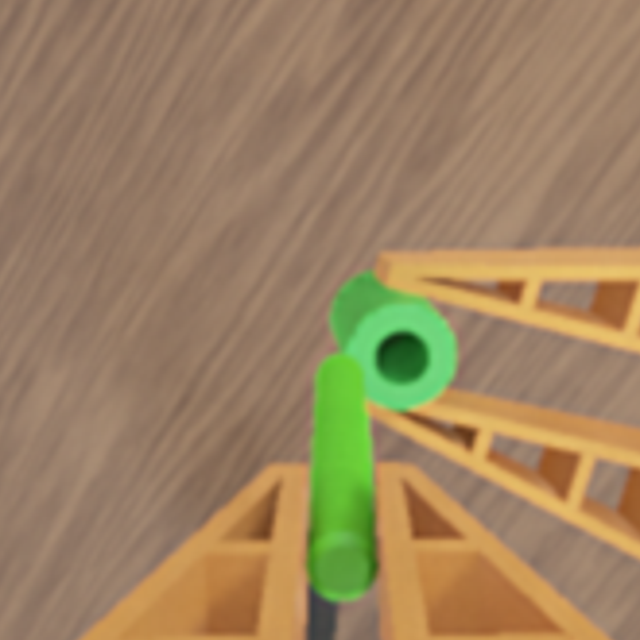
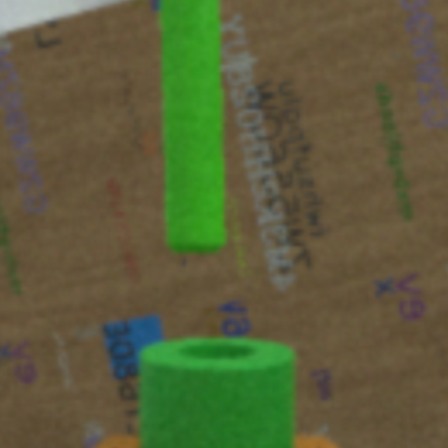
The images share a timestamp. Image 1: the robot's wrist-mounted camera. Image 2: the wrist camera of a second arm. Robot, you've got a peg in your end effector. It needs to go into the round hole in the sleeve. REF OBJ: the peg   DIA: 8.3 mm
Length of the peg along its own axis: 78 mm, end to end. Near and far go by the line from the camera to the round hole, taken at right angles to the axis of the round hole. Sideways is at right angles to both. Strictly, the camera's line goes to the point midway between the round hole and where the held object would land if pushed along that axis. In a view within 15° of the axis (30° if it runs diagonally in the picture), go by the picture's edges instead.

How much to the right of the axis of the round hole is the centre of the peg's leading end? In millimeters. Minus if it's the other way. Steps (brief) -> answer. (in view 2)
Tip at (196, 252), round hole at (217, 351)
Gap along the axis ≈ 11.9 mm
Pushed straight in, it lands at (196, 334)
Its miss has a component of 20.6 px left
Scale that way ≈ 7.27 px/mm
Offset = 20.6 / 7.27 = 2.8 mm
Answer: -2.8
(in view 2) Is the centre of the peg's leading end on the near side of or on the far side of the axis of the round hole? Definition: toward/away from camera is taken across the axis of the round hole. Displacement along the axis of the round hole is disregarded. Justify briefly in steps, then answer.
View 2: tip at (196, 252), round hole at (217, 351)
View 1: tip at (340, 374), round hole at (402, 357)
Let g be the gap along the axis, d the offset away from view 2's camera, and s the offset to the right in view 2
s ≈ -2.8 mm
In view 2 it looks 14.0 mm out along the axis: 0.98 g + 0.19 d = 14.0
In view 1 it looks -2.8 mm out along the axis: 0.31 g - 0.67 d - 0.68 s = -2.8
Solving: g = 11.9 mm, d = 12.5 mm
Answer: Far side
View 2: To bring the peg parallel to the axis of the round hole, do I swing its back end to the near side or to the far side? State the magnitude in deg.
Near side, 6°
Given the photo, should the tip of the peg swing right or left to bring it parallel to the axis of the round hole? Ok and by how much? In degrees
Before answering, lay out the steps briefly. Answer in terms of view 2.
Tip at (196, 252)
30 mm back along its center line: (190, 41)
If it were straight, that would be at (195, 38)
The difference has a component of 5.1 px left
At about 7.16 px/mm, that's 5.1 / 7.16 = 0.7 mm
Its back end leans asin(0.7 / 30) = 1° that way, so its tip points right
Answer: Left, 1°
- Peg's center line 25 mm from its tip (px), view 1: (341, 419)
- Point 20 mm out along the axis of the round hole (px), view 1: (420, 389)
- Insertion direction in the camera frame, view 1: [-0.09, -0.19, 0.98]
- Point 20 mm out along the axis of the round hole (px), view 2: (217, 200)
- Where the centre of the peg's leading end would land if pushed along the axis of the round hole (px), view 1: (334, 356)
